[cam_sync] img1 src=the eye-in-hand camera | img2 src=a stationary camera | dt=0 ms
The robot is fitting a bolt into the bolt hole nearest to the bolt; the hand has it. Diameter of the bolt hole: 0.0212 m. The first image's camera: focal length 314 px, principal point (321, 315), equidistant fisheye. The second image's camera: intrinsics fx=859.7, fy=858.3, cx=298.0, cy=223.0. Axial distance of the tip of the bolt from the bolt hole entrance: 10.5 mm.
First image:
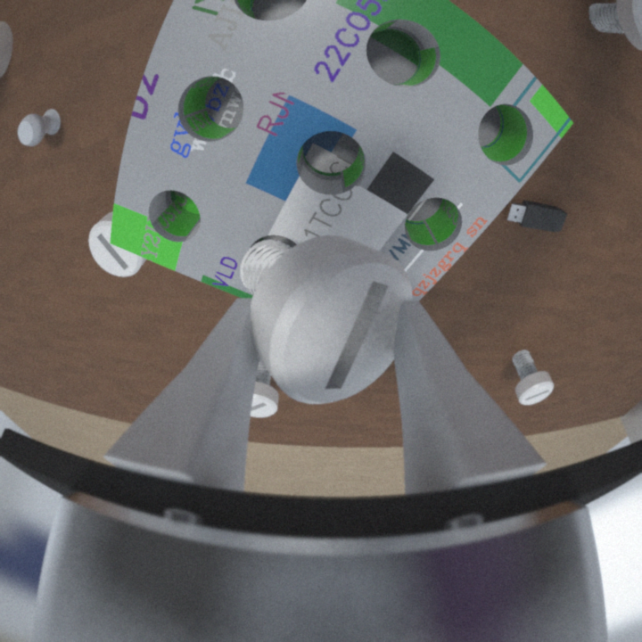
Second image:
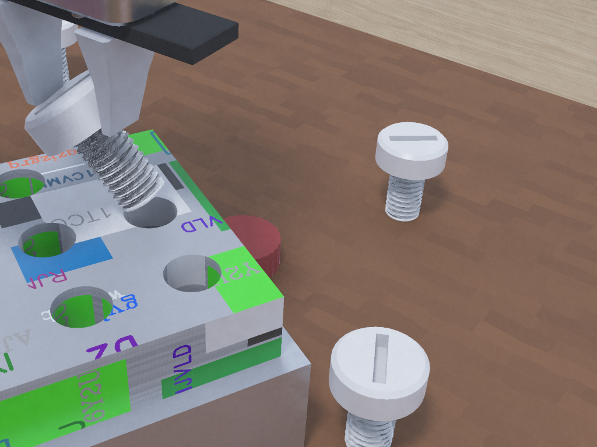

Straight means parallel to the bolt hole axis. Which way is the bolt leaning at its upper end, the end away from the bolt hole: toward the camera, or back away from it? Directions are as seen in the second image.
Back away from it

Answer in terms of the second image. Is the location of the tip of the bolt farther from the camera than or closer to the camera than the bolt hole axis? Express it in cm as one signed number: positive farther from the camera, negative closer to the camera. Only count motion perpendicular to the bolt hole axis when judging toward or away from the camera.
-0.38

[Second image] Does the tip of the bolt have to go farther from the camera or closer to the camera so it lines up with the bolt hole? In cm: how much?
0.38 cm farther

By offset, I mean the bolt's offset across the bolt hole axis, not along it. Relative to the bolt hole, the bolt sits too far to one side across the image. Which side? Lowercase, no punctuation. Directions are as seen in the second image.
left

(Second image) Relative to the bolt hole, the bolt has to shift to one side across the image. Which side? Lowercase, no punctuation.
right

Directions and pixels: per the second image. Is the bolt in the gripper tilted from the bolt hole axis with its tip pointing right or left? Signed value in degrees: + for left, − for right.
-32

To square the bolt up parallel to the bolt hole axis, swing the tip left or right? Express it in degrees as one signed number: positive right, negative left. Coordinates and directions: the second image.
-32
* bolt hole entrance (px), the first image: (275, 260)
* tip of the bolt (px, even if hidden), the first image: (267, 267)
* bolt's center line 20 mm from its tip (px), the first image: (293, 288)
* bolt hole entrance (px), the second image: (150, 212)
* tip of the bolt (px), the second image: (144, 196)
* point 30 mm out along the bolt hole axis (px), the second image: (146, 148)
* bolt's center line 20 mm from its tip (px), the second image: (112, 155)
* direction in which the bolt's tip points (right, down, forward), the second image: [0.52, 0.75, 0.41]
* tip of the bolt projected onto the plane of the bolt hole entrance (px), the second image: (145, 218)
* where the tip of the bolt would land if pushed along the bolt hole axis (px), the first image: (271, 250)
